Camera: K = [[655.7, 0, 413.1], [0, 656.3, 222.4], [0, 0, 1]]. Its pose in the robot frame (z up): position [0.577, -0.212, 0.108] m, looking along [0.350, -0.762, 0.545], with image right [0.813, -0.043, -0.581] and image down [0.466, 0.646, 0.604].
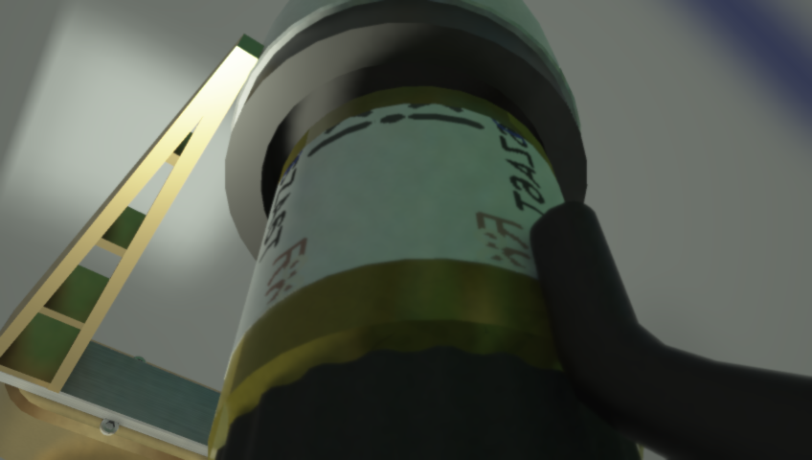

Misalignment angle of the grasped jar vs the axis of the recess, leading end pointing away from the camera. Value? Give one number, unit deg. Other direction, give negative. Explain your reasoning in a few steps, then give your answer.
If it were straight, the grasped jar would be seen about 35° from end-on
It's seen about 35° from end-on
Its back end leans 35 - 35 = 0°
Answer: 0
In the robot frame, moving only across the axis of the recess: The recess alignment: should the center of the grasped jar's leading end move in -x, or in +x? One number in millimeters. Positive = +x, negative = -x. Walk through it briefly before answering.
Move right ≈ -1.8 mm, along [0.81, -0.05, -0.59]
Move away from the camera ≈ 2.8 mm, along [0.59, 0.07, 0.81]
x: -1.8 × 0.81 + 2.8 × 0.59 = 0.2 mm
Answer: 0.2
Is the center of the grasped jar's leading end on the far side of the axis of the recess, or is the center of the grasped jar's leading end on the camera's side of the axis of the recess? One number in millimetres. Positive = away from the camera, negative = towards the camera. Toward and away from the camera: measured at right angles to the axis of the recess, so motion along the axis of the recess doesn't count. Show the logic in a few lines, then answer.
Leading end at (417, 208), recess at (406, 199)
Gap along the axis ≈ 6.8 mm
Pushed straight in, it lands at (416, 186)
Its miss has a component of 13.0 px towards the camera
Scale that way ≈ 4.7 px/mm
Offset = 13.0 / 4.7 = 2.8 mm
Answer: -2.8
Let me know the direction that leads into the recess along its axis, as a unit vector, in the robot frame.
[0.00, -1.00, 0.09]
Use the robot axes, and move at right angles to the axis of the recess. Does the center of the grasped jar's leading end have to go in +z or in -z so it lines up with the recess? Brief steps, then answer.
Move right ≈ -1.8 mm, along [0.81, -0.05, -0.59]
Move away from the camera ≈ 2.8 mm, along [0.59, 0.07, 0.81]
z: -1.8 × -0.59 + 2.8 × 0.81 = 3.3 mm
Answer: +z
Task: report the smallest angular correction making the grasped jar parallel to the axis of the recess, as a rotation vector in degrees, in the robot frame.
[0, 0, 0]
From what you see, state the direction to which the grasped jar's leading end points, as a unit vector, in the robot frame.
[-0.01, -1.00, 0.09]
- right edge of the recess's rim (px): (550, 198)
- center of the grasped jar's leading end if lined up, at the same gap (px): (406, 222)
